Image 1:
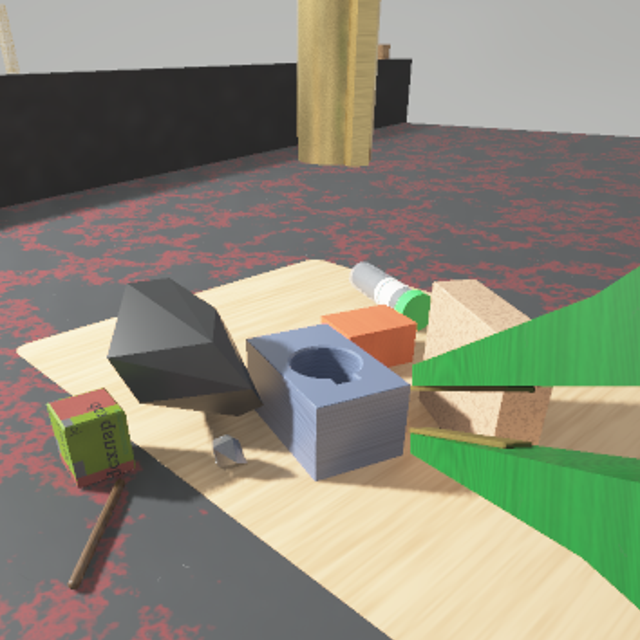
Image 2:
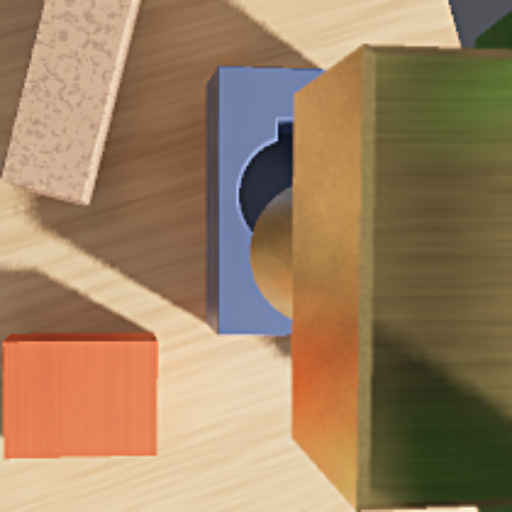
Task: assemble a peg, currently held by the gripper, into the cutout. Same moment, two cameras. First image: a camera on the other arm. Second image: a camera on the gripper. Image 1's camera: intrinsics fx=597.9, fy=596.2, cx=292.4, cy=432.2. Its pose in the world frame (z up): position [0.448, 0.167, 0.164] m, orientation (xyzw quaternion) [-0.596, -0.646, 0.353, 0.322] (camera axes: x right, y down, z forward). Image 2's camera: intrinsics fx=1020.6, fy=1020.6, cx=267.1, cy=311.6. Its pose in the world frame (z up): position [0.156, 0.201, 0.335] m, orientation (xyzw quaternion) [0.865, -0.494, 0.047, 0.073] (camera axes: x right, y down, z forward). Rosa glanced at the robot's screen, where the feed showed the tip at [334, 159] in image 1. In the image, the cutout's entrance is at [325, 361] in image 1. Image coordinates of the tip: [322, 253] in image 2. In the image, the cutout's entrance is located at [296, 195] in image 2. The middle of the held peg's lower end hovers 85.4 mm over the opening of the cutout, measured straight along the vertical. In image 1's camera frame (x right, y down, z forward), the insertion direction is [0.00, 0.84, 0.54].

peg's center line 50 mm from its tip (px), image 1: [338, 14]
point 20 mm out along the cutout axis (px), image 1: [326, 321]
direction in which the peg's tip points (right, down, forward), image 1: [0.01, 0.84, 0.54]
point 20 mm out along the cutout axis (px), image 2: [309, 193]
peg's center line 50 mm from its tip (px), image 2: [385, 260]
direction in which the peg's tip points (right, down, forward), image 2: [-0.15, -0.08, 0.98]
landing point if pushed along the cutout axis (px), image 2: [262, 246]
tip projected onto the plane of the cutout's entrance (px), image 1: [328, 345]

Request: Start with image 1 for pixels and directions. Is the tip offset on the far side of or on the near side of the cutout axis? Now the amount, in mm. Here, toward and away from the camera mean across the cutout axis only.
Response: far side, 18.0 mm

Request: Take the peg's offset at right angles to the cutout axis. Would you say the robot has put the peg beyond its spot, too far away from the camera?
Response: Yes

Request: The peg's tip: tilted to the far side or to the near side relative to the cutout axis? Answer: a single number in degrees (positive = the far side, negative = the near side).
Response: 0

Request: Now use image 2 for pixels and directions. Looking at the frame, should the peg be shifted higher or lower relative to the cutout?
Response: Higher

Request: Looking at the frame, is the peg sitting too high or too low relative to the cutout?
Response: Too low
